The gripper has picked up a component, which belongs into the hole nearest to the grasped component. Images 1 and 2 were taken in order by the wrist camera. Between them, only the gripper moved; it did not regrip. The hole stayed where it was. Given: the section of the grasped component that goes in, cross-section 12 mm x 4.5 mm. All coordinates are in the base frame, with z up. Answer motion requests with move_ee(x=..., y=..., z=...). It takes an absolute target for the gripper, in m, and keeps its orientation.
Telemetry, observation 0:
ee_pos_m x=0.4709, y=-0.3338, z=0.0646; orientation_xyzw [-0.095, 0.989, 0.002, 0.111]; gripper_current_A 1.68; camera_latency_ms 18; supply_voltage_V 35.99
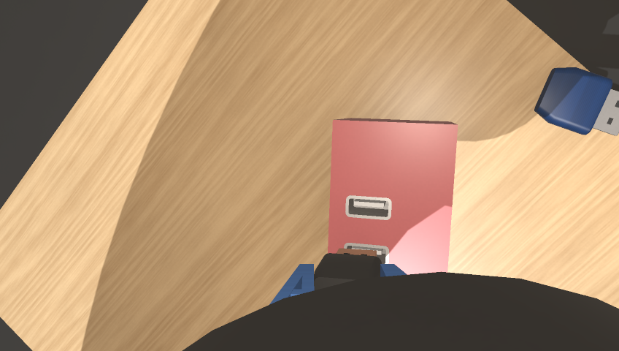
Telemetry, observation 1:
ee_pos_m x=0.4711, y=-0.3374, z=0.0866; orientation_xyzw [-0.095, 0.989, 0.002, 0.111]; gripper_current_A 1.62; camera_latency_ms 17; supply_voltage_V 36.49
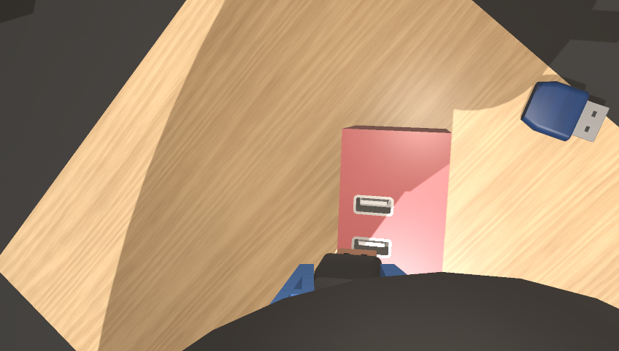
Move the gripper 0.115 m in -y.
move_ee(x=0.4711, y=-0.4524, z=0.0866)
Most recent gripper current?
1.62 A
